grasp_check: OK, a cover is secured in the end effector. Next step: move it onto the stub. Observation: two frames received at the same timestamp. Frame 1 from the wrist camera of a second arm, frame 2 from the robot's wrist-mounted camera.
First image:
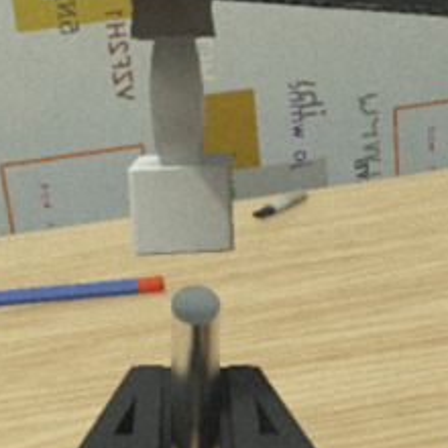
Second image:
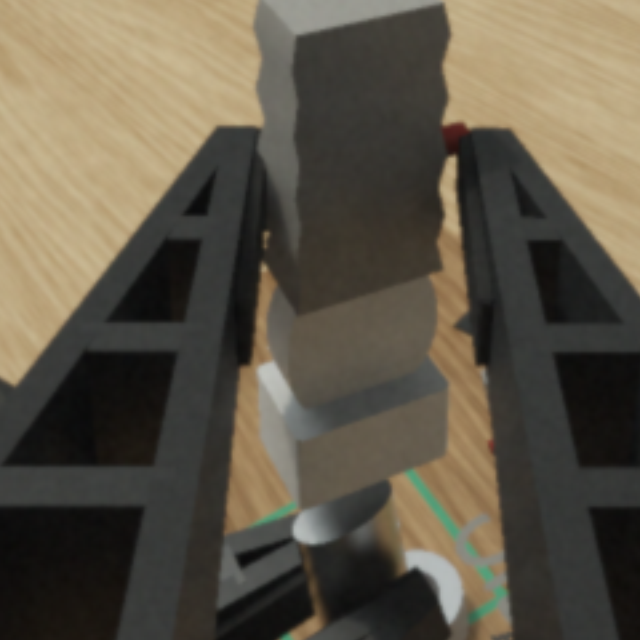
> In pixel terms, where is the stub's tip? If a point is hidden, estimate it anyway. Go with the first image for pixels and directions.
(195, 304)
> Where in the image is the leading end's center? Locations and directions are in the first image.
(186, 240)
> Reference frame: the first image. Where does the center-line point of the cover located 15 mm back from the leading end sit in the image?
(179, 117)
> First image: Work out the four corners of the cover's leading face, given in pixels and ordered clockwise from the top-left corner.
(144, 230), (233, 226), (234, 251), (132, 256)
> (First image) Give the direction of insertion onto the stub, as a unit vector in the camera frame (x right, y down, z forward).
[0.00, 0.94, 0.33]
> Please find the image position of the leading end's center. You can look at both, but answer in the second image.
(353, 446)
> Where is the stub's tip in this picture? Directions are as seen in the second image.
(343, 508)
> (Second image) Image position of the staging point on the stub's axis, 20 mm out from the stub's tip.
(315, 387)
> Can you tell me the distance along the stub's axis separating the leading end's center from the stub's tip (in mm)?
7.1
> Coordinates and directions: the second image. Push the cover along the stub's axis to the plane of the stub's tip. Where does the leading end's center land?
(362, 487)
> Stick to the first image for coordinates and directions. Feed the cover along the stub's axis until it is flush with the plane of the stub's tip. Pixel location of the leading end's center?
(186, 294)
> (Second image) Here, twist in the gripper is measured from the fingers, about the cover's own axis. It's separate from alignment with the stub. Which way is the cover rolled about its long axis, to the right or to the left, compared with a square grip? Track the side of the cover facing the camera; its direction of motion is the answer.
Right
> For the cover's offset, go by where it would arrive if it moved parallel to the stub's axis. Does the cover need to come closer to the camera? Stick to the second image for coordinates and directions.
Yes.
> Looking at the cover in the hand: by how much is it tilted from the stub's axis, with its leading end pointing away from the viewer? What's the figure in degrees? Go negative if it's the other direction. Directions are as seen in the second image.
-6
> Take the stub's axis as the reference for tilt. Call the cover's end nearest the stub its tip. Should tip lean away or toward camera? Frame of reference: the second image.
away
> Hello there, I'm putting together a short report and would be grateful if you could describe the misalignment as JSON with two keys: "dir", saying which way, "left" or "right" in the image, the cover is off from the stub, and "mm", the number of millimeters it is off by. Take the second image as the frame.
{"dir": "right", "mm": 2.5}
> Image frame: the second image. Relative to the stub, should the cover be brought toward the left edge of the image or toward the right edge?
It should be brought toward the left edge.
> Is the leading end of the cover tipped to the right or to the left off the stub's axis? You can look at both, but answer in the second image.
Left
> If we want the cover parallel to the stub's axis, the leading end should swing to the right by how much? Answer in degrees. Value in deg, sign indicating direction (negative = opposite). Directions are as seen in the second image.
9
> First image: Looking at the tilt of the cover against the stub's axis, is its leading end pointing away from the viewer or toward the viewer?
Toward
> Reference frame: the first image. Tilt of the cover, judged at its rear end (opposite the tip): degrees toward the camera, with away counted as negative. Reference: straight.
-10°
